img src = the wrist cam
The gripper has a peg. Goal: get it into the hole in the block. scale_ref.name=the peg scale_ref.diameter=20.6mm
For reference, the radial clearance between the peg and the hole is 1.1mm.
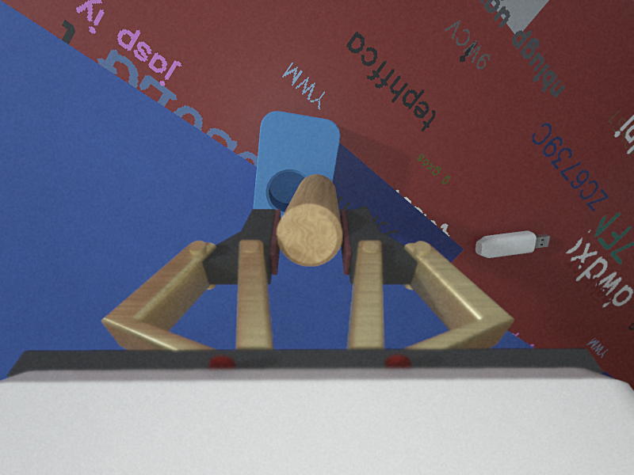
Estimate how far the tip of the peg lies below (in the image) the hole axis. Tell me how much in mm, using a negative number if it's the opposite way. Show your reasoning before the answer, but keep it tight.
Tip at (316, 193), hole at (289, 193)
Gap along the axis ≈ 3.0 mm
Pushed straight in, it lands at (316, 191)
Its miss has a component of 0.6 px up in the image
Scale that way ≈ 1.81 px/mm
Offset = 0.6 / 1.81 = 0.3 mm
So: -0.3
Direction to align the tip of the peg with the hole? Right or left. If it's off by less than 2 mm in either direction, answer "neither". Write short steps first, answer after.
Tip at (316, 193), hole at (289, 193)
Gap along the axis ≈ 3.0 mm
Pushed straight in, it lands at (316, 191)
Its miss has a component of 26.2 px right
Scale that way ≈ 1.83 px/mm
Offset = 26.2 / 1.83 = 14.3 mm
So: left
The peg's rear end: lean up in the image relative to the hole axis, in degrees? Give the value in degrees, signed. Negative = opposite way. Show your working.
Tip at (316, 193)
50 mm back along its center line: (312, 216)
If it were straight, that would be at (332, 221)
The difference has a component of 5.8 px up in the image
At about 2.45 px/mm, that's 5.8 / 2.45 = 2.4 mm
Its rear end leans asin(2.4 / 50) = 3° that way, so its tip points down in the image
So: 3
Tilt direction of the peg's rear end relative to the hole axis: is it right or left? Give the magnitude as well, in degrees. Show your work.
Tip at (316, 193)
50 mm back along its center line: (312, 216)
If it were straight, that would be at (332, 221)
The difference has a component of 19.9 px left
At about 2.55 px/mm, that's 19.9 / 2.55 = 7.8 mm
Its rear end leans asin(7.8 / 50) = 9° that way, so its tip points right
So: left, 9°
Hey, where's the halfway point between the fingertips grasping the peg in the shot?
(310, 220)
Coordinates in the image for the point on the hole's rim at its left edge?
(268, 193)
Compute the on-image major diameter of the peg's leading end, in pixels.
32 px
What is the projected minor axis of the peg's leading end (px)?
31 px
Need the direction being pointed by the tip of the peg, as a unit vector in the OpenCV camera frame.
[0.03, -0.31, 0.95]
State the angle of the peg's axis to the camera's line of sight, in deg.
10°
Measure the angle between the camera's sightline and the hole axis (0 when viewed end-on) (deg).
13°
